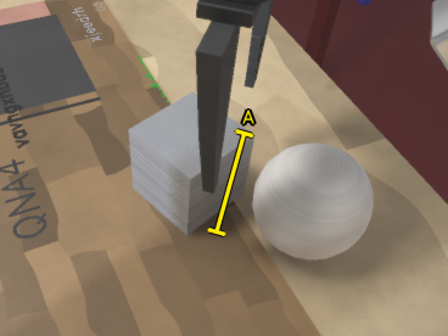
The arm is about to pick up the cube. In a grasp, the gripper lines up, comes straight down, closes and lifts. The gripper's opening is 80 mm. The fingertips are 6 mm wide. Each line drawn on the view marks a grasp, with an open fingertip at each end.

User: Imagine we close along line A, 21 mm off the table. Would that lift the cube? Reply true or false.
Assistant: false
